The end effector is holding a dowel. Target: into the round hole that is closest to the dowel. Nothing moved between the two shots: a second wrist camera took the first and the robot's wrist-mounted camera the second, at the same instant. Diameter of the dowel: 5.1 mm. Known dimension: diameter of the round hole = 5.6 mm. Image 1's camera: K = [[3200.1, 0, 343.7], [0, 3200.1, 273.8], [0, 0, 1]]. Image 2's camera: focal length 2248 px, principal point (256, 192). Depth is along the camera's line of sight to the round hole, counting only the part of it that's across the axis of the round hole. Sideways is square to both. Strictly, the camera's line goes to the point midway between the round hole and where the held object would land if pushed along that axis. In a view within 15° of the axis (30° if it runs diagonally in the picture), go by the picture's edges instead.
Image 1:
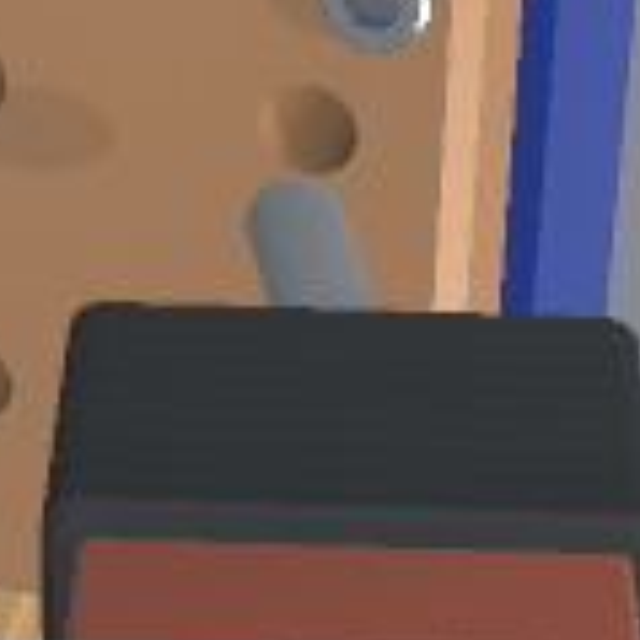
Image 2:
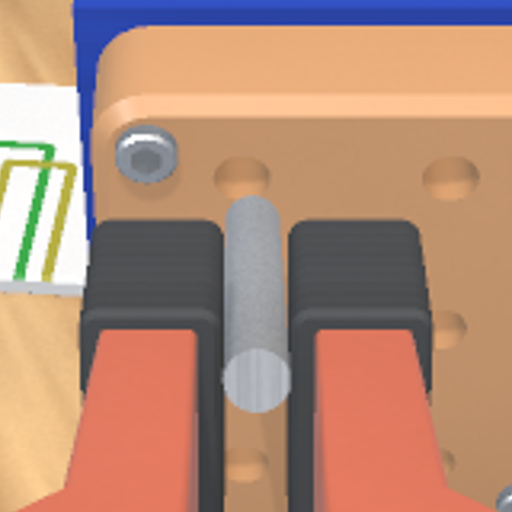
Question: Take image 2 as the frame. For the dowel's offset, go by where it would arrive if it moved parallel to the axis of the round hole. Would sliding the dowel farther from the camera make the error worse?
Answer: No
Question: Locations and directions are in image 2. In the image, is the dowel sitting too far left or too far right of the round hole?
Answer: Right
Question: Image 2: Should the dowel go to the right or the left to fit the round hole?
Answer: It should go to the left.
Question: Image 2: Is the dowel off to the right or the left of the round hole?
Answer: It's off to the right.
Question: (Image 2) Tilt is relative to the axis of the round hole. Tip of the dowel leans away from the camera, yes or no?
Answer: Yes
